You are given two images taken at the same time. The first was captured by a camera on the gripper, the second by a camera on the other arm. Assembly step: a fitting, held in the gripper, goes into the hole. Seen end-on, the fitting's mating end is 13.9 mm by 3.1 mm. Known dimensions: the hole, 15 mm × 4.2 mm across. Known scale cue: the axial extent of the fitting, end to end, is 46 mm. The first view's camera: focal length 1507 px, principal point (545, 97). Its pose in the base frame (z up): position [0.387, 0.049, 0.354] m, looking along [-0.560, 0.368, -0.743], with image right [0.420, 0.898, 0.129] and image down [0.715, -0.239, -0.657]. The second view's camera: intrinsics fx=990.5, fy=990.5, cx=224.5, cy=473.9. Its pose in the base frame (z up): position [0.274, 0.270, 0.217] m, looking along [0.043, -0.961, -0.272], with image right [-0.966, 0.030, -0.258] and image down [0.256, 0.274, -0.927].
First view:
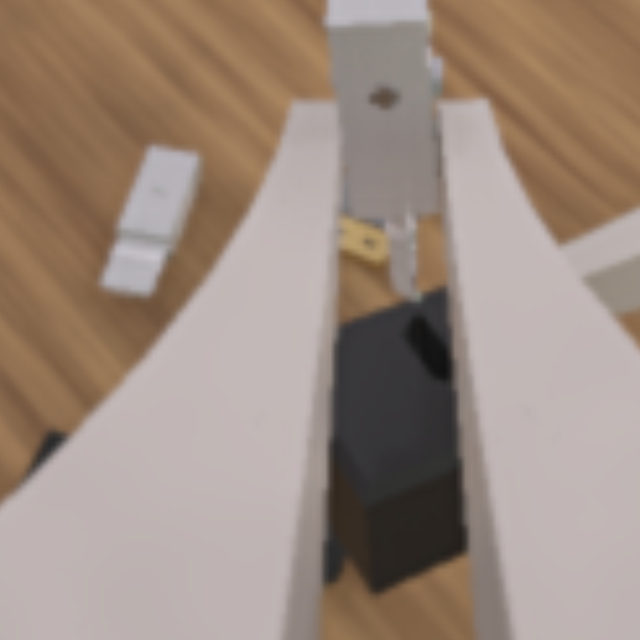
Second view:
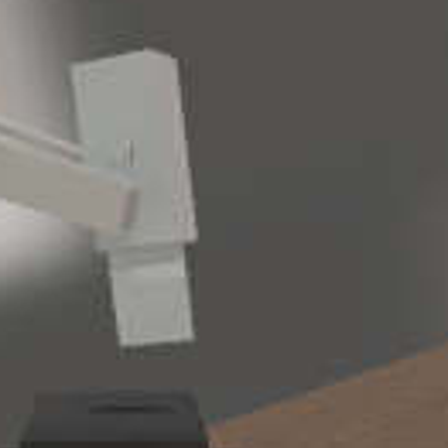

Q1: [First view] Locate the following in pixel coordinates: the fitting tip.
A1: (404, 262)
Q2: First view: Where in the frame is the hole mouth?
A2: (432, 351)
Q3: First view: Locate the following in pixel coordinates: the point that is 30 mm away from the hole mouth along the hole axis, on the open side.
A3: (423, 165)
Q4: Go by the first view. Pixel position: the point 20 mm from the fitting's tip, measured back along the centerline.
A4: (393, 151)
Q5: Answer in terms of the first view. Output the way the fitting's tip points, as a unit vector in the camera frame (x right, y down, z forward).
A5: [0.00, 0.73, 0.68]
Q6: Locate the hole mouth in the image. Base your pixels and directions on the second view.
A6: (131, 409)
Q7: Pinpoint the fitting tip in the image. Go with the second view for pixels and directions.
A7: (159, 342)
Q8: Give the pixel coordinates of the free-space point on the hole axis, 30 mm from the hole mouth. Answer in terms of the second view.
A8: (130, 233)
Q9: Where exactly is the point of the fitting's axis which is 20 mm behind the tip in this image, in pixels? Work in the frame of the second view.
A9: (144, 223)
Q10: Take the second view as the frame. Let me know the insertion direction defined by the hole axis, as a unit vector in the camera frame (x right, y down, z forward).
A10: [-0.02, 0.96, 0.27]
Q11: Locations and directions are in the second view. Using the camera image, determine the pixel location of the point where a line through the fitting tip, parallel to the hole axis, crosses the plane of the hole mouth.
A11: (159, 408)
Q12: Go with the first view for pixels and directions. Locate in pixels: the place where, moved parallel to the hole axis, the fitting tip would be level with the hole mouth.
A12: (408, 331)
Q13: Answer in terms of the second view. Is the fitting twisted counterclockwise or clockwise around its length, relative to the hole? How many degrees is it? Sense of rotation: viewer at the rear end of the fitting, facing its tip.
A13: 25 degrees clockwise
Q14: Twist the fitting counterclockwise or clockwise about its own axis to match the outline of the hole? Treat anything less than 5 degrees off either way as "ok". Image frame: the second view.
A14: counterclockwise
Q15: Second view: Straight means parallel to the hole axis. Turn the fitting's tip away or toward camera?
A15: away
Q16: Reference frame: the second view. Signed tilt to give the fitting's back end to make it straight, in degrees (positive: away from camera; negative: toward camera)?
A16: -5°
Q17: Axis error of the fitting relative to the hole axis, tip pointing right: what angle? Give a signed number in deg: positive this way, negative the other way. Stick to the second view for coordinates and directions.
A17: 8
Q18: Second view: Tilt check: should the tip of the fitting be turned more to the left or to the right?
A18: left
